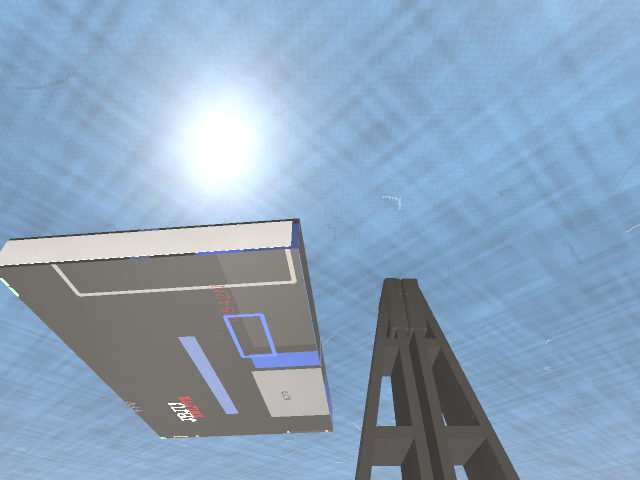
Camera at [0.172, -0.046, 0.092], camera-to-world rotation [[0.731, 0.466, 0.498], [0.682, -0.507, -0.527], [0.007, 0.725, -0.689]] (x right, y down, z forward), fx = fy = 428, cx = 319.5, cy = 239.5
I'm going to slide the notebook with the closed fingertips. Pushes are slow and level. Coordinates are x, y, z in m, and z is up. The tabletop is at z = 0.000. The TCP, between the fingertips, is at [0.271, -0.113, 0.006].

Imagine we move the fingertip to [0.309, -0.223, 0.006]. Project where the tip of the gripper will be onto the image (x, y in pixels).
[277, 417]

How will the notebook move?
It slides, and turns clockwise by about 20° (seen from above).

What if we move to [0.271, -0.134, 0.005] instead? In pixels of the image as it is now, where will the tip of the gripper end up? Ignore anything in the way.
[352, 315]
